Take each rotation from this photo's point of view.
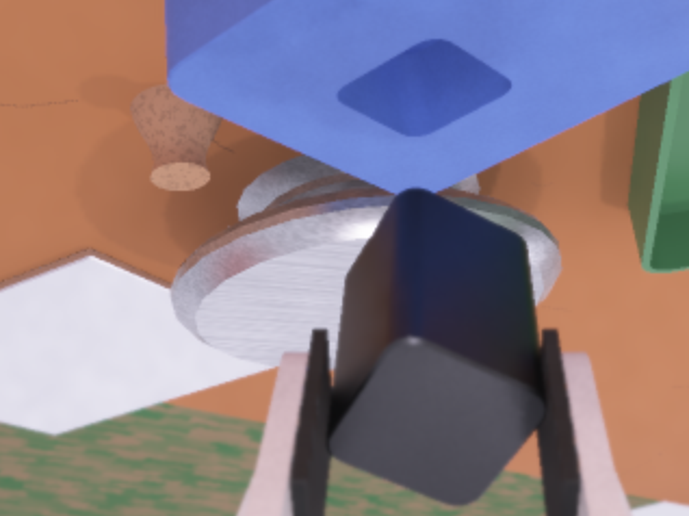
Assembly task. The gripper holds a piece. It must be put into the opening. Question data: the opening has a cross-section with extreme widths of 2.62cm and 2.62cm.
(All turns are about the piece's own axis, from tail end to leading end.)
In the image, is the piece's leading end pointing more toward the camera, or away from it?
away
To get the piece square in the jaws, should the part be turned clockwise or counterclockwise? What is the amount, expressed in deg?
counterclockwise, 29.3 deg
